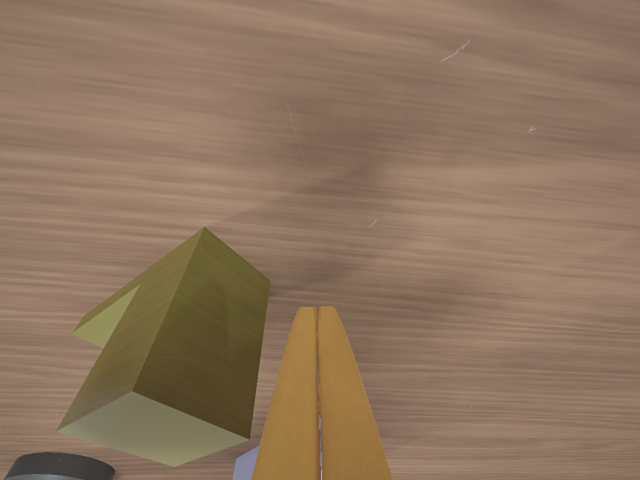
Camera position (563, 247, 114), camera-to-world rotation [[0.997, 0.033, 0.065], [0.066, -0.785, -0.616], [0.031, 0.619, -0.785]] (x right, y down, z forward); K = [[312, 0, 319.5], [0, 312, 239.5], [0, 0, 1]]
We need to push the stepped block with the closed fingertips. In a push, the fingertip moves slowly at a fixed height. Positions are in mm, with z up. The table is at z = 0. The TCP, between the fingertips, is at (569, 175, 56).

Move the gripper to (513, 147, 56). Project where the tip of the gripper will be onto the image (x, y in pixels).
(143, 364)

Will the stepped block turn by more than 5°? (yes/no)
yes
